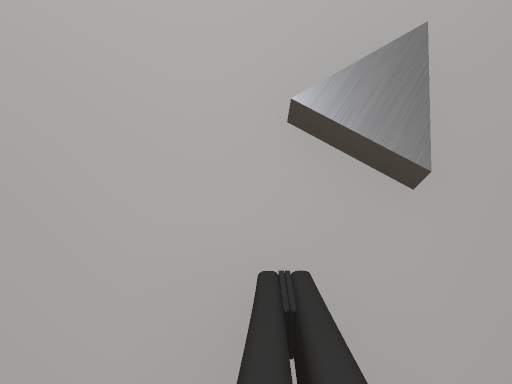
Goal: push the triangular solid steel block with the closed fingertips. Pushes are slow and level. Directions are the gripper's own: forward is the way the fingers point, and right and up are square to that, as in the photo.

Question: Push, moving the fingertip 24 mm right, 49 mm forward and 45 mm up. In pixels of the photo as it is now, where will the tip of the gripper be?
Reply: (342, 102)

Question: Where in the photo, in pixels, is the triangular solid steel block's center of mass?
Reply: (377, 104)

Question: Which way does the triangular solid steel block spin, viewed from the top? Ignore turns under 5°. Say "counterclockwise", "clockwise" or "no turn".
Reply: clockwise

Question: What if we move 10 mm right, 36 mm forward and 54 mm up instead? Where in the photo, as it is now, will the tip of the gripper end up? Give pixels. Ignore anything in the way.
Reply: (311, 82)
